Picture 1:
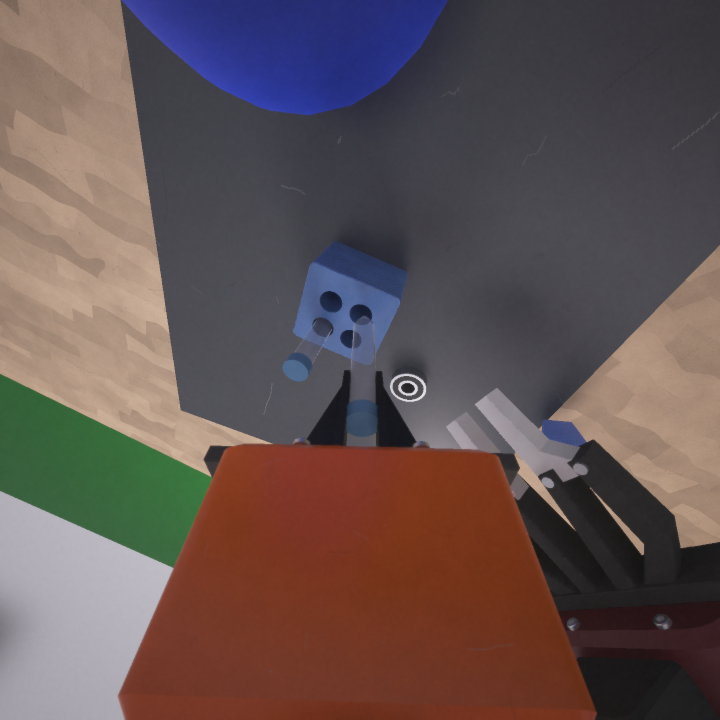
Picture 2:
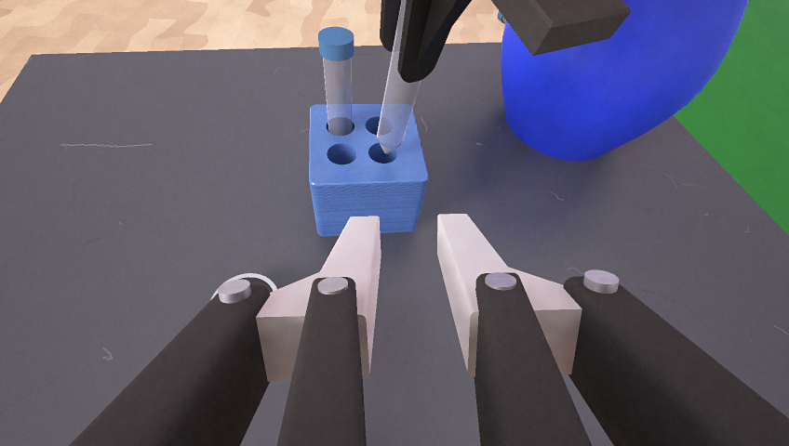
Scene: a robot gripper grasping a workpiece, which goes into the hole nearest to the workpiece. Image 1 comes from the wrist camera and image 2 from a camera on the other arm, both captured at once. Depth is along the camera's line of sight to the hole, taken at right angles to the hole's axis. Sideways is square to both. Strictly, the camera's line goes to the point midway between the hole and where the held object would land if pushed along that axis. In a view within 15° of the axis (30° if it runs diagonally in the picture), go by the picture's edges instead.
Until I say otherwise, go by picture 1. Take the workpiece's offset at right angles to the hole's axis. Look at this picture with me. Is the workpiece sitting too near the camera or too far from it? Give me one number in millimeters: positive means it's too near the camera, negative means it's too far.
+1.3 mm
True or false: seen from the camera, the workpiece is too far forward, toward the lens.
True
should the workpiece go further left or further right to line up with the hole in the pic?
further left
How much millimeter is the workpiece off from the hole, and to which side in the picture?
2.6 mm to the right
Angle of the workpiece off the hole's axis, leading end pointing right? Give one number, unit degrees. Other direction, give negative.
-11
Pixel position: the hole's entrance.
(360, 314)
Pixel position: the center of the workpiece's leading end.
(364, 317)
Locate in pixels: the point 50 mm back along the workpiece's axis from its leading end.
(363, 375)
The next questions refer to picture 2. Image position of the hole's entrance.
(383, 152)
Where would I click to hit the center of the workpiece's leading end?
(386, 151)
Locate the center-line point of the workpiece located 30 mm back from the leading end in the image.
(398, 103)
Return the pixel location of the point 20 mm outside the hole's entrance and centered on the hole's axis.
(385, 117)
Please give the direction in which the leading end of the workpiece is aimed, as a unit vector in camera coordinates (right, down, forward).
[-0.16, 0.41, 0.90]
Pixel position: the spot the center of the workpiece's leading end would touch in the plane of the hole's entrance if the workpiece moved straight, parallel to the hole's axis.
(386, 156)
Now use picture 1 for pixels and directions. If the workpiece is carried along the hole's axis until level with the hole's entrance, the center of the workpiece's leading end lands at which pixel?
(365, 315)
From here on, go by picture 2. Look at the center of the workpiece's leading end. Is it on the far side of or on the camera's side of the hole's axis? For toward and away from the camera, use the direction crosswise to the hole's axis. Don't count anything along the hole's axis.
camera's side
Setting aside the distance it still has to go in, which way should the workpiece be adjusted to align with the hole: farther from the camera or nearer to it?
Farther
